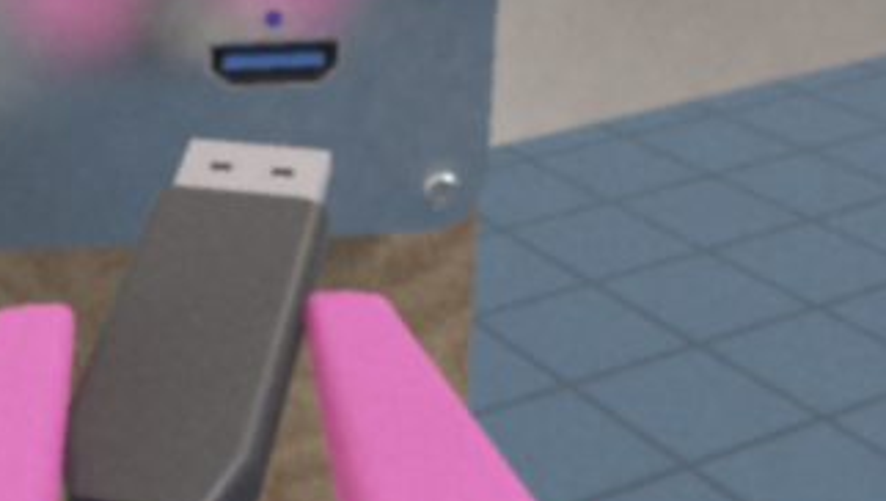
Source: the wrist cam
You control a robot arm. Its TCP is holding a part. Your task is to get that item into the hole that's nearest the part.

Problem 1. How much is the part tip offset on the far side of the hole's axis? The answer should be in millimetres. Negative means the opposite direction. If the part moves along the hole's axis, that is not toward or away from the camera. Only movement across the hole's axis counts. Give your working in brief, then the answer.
Leading end at (261, 162), hole at (274, 63)
Gap along the axis ≈ 21.4 mm
Pushed straight in, it lands at (249, 91)
Its miss has a component of 23.0 px further from the camera
Scale that way ≈ 8.41 px/mm
Offset = 23.0 / 8.41 = 2.7 mm
Answer: 2.7
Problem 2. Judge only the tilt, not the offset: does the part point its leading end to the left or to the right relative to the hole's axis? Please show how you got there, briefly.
Leading end at (261, 162)
30 mm back along its center line: (191, 367)
If it were straight, that would be at (284, 296)
The difference has a component of 107.3 px to the left
At about 11.76 px/mm, that's 107.3 / 11.76 = 9.1 mm
Its tail end leans asin(9.1 / 30) = 18° that way, so its leading end points to the right
Answer: right
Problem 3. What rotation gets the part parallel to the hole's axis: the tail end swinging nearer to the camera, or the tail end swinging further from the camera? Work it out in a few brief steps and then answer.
Leading end at (261, 162)
30 mm back along its center line: (191, 367)
If it were straight, that would be at (284, 296)
The difference has a component of 63.9 px further from the camera
At about 10.38 px/mm, that's 63.9 / 10.38 = 6.2 mm
Its tail end leans asin(6.2 / 30) = 12° that way, so its leading end points nearer to the camera
Answer: nearer
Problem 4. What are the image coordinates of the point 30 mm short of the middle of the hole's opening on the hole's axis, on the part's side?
(296, 162)
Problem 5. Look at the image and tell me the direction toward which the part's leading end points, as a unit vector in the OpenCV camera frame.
[0.24, -0.65, 0.72]
